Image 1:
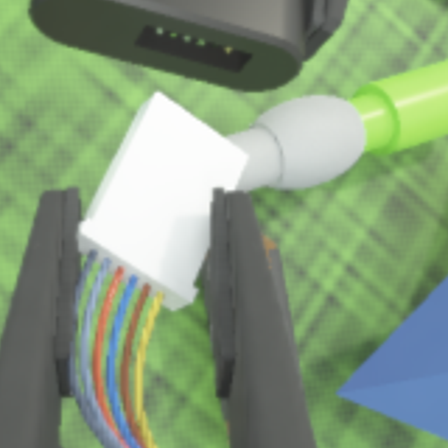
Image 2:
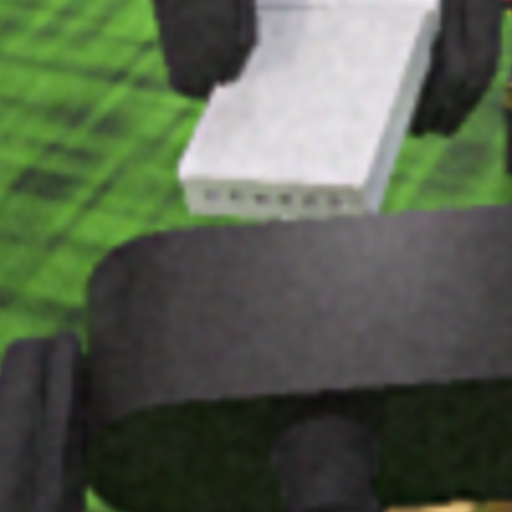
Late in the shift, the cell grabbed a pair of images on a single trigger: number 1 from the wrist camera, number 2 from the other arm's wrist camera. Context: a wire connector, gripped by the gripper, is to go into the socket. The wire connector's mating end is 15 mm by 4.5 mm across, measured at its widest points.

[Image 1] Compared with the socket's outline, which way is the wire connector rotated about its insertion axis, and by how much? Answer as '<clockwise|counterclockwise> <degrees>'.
clockwise 8
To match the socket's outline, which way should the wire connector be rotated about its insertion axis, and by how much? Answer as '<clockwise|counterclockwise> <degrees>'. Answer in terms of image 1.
counterclockwise 8
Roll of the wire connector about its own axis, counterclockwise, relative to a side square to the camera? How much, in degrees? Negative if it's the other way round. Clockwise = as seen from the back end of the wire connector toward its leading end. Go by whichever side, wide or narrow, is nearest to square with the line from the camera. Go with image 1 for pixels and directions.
-18
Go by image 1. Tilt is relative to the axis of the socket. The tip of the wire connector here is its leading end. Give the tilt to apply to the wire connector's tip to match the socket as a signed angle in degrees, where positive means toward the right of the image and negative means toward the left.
-18°
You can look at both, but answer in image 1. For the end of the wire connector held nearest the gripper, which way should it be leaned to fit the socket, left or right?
right
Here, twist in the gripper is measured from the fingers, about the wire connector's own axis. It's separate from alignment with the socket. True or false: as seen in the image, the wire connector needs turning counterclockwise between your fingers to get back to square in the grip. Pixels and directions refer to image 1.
True
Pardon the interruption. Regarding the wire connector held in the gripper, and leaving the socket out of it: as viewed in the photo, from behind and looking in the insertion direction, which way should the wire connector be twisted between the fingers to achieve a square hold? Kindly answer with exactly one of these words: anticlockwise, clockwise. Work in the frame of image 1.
anticlockwise
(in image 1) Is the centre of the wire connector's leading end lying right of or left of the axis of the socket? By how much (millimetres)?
right, 0.8 mm
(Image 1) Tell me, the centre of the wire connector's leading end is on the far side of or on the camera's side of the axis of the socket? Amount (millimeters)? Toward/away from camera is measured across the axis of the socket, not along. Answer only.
far side, 3.2 mm
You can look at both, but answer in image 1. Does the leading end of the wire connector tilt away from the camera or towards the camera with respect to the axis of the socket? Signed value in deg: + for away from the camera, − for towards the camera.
6
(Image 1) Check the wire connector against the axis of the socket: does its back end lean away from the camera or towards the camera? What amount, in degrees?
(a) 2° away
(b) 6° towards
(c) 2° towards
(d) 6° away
b
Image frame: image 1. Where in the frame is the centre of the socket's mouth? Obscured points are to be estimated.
(193, 49)
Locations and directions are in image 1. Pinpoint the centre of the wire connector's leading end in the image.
(195, 129)
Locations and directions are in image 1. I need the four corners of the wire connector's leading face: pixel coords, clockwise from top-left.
(142, 103), (158, 90), (248, 154), (230, 165)
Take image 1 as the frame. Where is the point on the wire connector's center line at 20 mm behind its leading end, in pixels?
(137, 251)
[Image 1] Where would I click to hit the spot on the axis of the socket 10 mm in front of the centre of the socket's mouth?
(189, 114)
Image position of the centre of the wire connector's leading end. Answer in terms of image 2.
(274, 200)
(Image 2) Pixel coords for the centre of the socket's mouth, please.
(307, 272)
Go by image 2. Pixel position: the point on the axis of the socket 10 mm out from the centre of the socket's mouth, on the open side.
(298, 175)
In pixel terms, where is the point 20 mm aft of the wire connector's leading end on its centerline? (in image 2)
(338, 38)
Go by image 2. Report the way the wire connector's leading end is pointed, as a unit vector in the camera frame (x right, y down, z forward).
[-0.24, 0.73, -0.63]
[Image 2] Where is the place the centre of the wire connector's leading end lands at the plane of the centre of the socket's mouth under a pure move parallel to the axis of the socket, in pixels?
(282, 299)
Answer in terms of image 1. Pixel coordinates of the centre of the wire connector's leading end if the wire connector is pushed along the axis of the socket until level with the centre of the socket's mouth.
(199, 63)
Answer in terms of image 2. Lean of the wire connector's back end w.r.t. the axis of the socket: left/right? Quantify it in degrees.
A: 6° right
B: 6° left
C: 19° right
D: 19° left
C
